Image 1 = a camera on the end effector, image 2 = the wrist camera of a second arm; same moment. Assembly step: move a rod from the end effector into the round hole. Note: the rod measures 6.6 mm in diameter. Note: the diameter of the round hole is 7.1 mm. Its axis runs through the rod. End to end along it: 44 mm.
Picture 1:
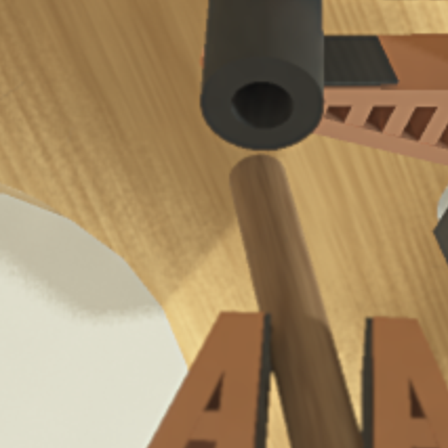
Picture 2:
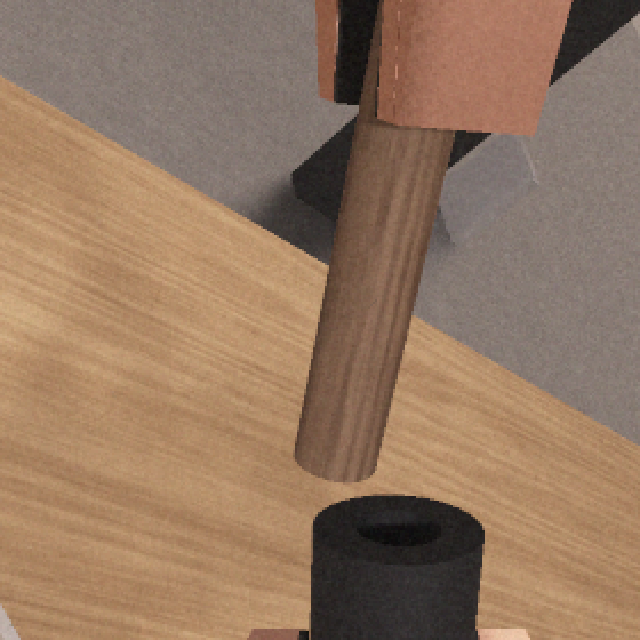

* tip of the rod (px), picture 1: (257, 177)
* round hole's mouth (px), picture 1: (262, 105)
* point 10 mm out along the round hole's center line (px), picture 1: (260, 167)
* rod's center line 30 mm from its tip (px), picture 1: (306, 367)
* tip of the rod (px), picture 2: (334, 460)
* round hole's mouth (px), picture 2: (398, 528)
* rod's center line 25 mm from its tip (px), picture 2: (403, 138)
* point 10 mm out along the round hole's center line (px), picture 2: (405, 410)
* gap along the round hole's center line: 6.0 mm
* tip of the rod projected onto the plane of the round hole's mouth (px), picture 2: (332, 530)
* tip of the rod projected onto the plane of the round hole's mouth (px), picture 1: (258, 141)
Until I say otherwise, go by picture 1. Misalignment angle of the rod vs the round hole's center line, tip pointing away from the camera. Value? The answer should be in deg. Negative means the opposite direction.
7
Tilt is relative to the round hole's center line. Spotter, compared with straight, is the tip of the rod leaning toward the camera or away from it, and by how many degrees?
Away from the camera, 7°
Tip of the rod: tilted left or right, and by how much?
Left by 10°
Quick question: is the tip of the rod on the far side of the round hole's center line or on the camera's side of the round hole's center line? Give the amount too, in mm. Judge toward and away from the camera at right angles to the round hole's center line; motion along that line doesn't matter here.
far side, 5.5 mm
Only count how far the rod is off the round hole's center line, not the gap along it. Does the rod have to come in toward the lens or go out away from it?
in
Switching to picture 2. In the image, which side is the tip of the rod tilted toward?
Left
